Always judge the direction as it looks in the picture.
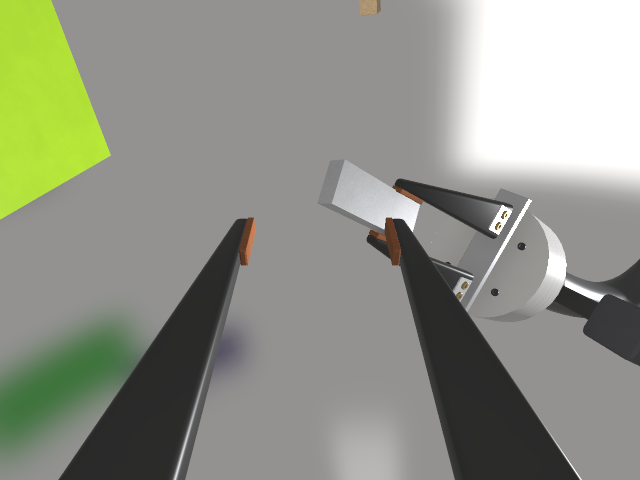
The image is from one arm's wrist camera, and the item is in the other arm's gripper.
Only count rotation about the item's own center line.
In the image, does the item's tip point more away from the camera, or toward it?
toward
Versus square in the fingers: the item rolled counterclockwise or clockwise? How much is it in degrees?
18° counterclockwise
